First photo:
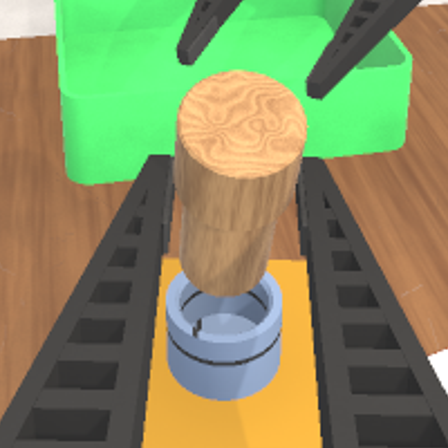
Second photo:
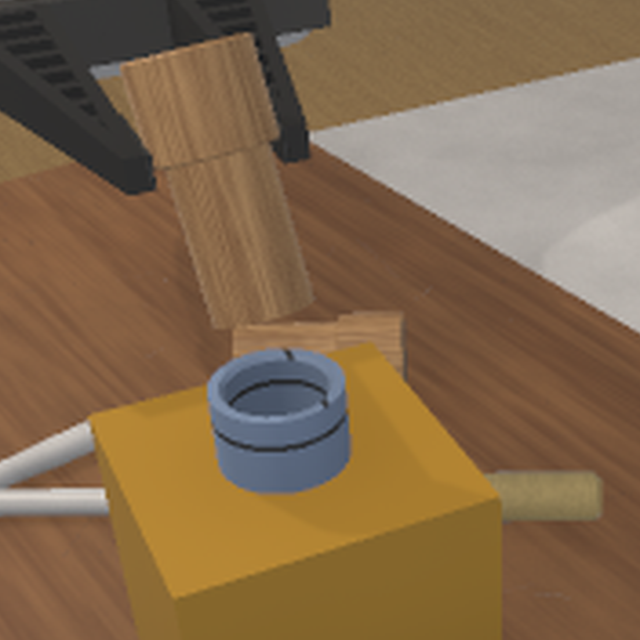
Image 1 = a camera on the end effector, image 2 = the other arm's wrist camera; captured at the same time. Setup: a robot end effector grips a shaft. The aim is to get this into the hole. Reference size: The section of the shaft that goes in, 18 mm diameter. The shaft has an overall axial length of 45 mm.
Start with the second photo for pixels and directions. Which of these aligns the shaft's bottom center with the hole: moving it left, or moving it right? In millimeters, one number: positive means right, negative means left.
0.5
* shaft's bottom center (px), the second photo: [264, 312]
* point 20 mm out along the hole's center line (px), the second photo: [263, 285]
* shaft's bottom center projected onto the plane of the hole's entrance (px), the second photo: [272, 377]
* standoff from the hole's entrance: 13.5 mm
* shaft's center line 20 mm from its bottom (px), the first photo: [231, 201]
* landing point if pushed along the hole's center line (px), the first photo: [223, 306]
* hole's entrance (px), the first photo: [224, 298]
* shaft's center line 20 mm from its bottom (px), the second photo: [230, 200]
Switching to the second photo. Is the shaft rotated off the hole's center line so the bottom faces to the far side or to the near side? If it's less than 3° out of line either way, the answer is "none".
near side
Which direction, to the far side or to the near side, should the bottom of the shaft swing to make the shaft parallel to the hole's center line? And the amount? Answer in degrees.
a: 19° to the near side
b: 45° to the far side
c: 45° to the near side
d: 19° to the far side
d
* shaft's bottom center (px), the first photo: [223, 254]
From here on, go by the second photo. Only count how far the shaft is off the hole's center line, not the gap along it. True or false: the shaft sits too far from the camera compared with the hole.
True
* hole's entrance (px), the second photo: [276, 384]
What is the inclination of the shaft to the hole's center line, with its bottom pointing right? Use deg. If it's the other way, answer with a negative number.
9
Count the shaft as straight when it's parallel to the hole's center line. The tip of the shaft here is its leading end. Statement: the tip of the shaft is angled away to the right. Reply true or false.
true
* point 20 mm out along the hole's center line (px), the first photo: [224, 220]
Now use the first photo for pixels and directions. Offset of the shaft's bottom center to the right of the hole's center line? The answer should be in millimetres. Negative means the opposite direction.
-0.1
